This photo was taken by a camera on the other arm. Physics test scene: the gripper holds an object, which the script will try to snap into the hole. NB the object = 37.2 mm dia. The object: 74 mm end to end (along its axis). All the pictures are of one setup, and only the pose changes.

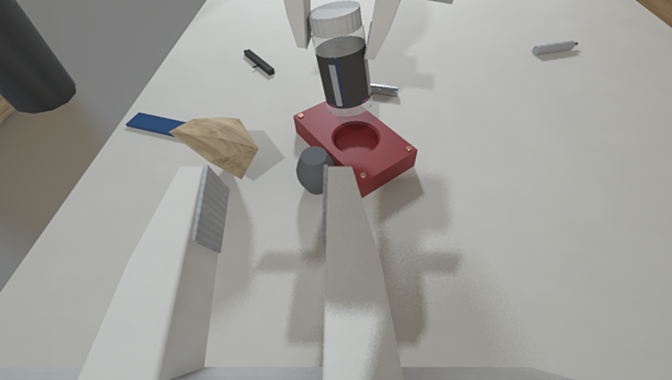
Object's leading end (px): (350, 106)

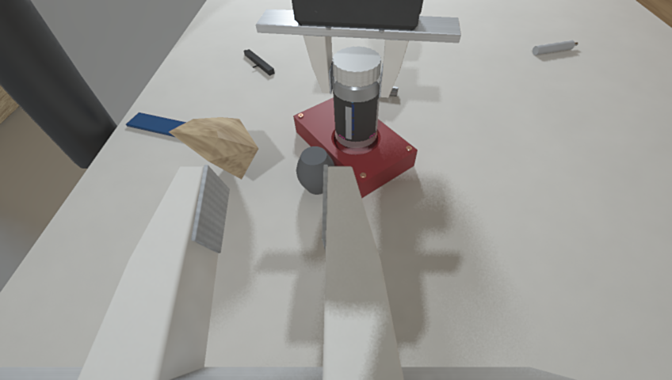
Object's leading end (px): (355, 135)

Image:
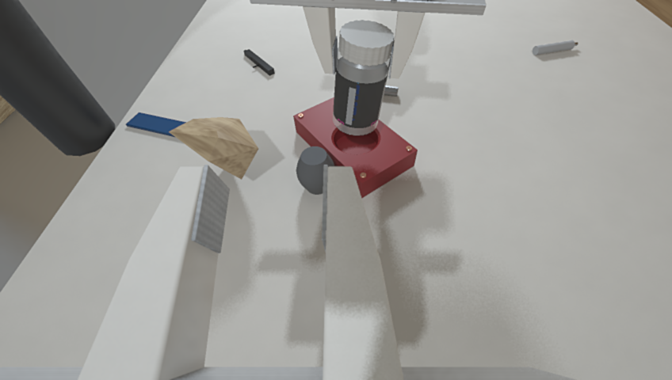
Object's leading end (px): (355, 121)

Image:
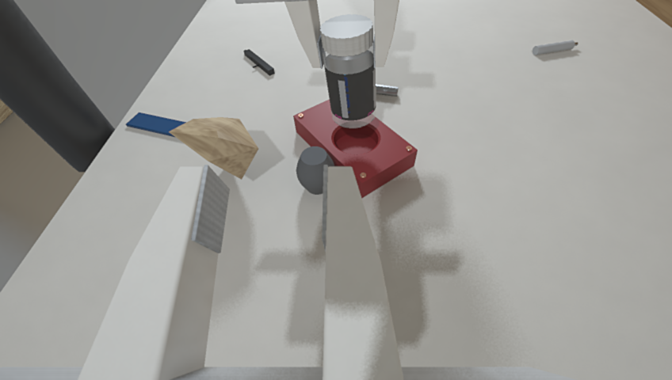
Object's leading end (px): (354, 115)

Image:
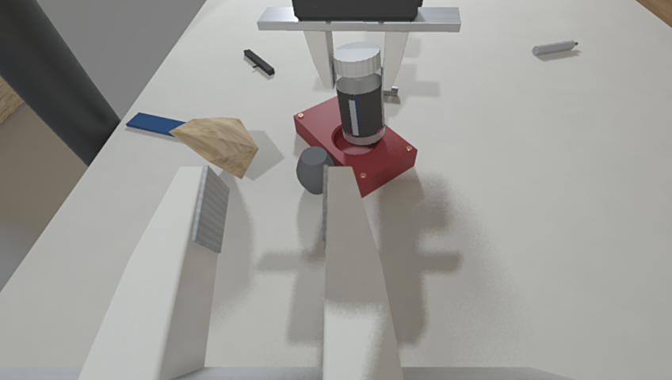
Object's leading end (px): (364, 133)

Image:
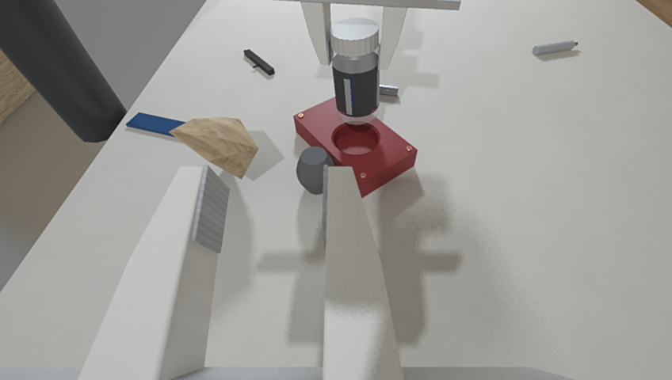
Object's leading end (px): (358, 112)

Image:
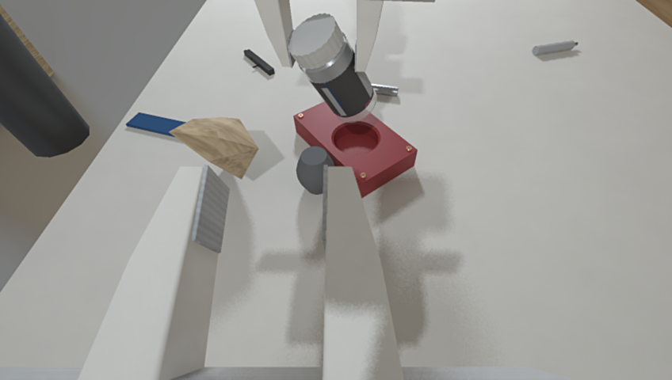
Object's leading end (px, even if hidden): (356, 105)

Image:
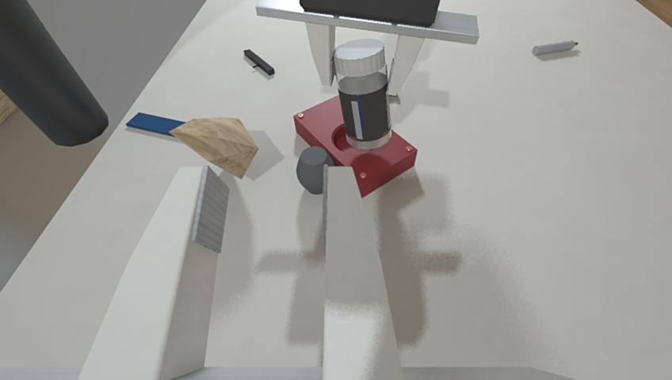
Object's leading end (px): (369, 137)
